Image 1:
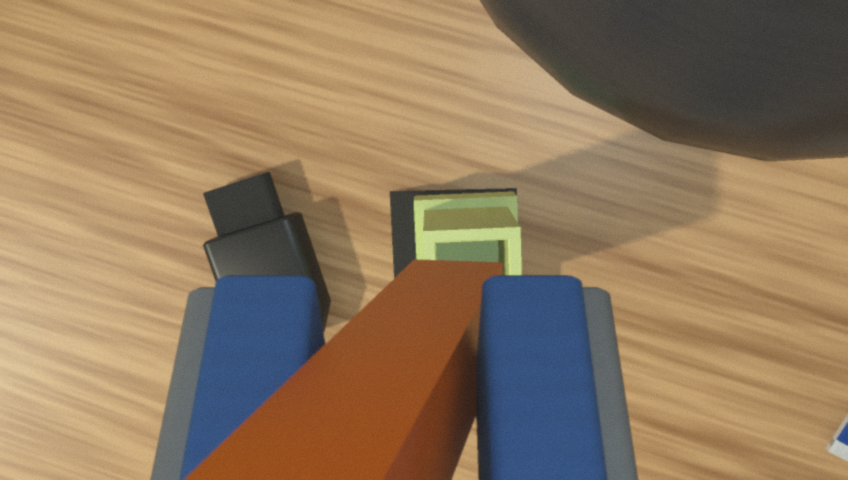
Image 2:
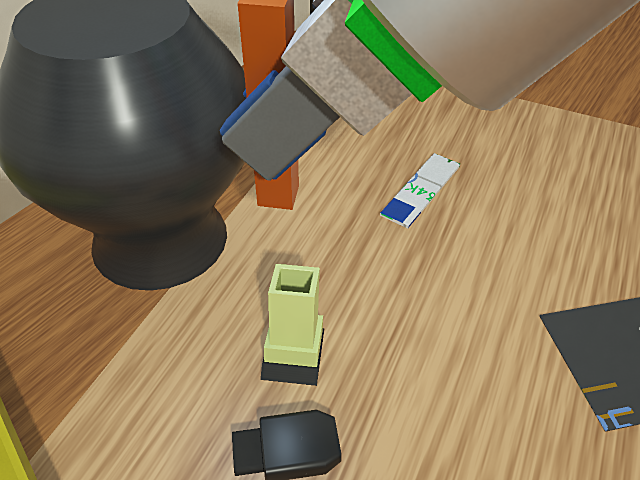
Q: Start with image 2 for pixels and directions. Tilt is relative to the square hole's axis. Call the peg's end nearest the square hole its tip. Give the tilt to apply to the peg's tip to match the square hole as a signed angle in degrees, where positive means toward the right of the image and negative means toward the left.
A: -1.8°
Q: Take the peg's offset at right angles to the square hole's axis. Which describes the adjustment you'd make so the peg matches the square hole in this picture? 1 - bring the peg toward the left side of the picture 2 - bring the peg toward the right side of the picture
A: 2
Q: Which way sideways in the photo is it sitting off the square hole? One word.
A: left
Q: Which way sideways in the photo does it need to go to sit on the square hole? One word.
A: right
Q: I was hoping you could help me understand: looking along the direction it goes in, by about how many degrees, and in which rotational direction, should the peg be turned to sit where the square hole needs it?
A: 2.5° counterclockwise
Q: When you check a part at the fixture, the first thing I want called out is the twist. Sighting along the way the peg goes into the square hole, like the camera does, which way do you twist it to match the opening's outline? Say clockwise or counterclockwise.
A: counterclockwise
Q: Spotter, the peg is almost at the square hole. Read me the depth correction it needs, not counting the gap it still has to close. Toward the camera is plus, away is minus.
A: -2.9 mm
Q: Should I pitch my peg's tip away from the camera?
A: No.
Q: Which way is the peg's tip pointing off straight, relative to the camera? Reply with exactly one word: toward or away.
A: away
